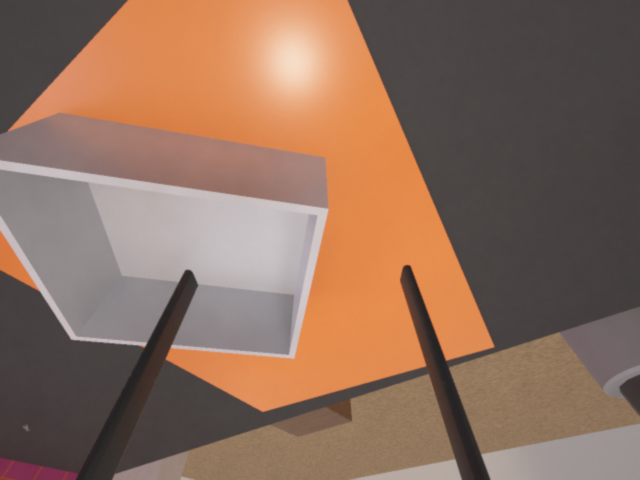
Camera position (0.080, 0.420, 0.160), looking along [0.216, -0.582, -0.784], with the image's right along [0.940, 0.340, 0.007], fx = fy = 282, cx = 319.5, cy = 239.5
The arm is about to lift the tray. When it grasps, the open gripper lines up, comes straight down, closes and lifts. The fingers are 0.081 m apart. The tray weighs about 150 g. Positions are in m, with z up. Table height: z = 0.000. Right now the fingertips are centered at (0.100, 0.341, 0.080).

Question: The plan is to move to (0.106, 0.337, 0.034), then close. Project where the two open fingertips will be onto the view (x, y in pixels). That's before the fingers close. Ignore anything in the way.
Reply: (237, 223) and (386, 219)

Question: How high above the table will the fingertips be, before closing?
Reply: 0.034 m

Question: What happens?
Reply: It's held firmly, and lifts cleanly.
